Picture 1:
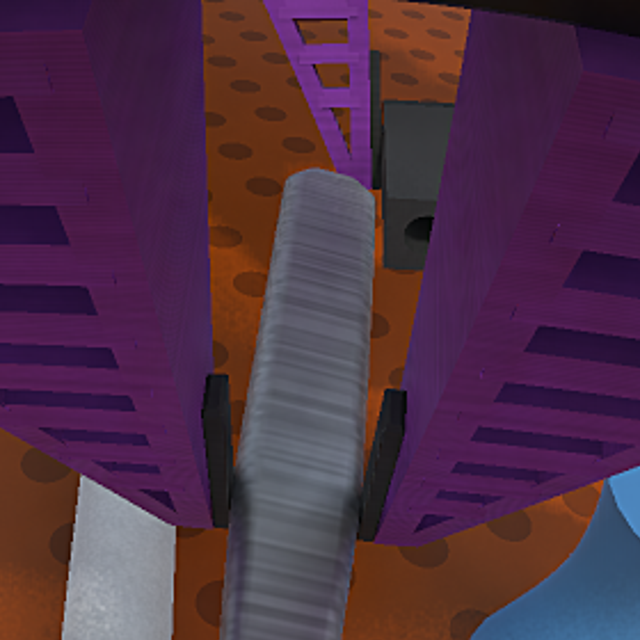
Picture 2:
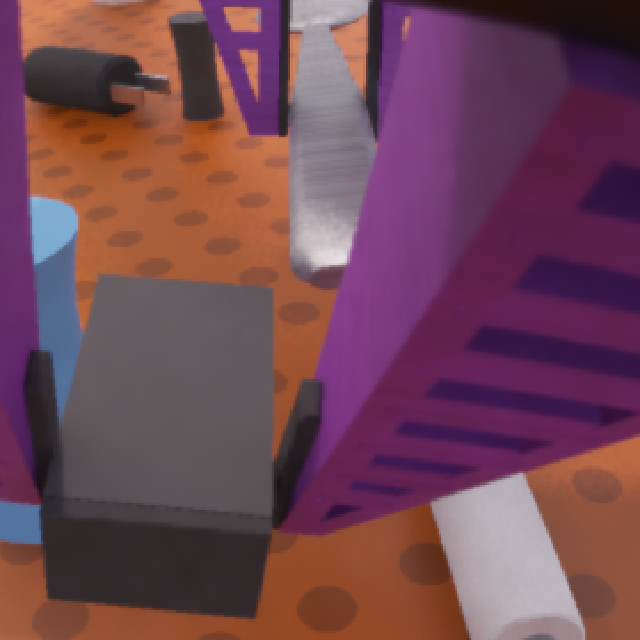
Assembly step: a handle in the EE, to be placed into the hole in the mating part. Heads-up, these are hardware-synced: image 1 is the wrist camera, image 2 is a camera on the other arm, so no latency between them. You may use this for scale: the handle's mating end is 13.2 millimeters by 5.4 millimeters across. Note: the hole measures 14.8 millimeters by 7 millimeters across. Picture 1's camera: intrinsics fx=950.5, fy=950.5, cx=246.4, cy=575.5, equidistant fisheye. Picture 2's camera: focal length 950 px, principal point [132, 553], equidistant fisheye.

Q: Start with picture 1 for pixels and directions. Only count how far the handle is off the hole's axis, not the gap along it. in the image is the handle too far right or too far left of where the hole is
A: too far left
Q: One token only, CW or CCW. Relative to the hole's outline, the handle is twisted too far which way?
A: CW
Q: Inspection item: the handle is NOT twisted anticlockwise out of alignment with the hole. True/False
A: True
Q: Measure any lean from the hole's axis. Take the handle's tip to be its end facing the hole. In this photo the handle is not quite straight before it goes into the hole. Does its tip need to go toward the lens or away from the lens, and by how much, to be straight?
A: Away from the lens, 4°
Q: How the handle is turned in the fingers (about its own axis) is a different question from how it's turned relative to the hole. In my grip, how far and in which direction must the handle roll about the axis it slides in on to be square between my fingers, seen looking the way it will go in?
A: 12° counterclockwise
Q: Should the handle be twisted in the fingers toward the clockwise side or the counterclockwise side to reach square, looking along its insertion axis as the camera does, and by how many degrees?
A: the counterclockwise side, 12 degrees
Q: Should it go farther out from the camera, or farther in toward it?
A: Farther out from the camera, 10 mm.
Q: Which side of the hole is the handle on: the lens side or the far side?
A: the lens side
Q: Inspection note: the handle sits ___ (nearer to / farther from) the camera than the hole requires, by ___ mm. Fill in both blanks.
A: Nearer to, 10 mm
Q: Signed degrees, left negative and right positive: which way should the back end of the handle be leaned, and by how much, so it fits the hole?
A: +2°
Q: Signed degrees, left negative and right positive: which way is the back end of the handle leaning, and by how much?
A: -2°
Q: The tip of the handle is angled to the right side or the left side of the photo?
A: It is angled to the right side.
